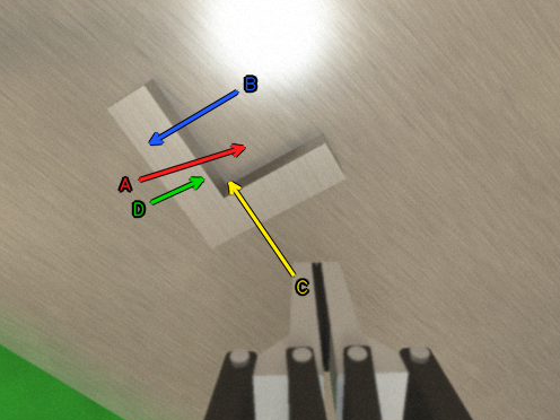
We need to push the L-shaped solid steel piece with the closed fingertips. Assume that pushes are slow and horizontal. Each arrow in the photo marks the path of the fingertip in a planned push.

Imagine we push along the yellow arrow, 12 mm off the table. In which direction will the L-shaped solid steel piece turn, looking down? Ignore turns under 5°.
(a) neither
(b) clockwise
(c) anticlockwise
a
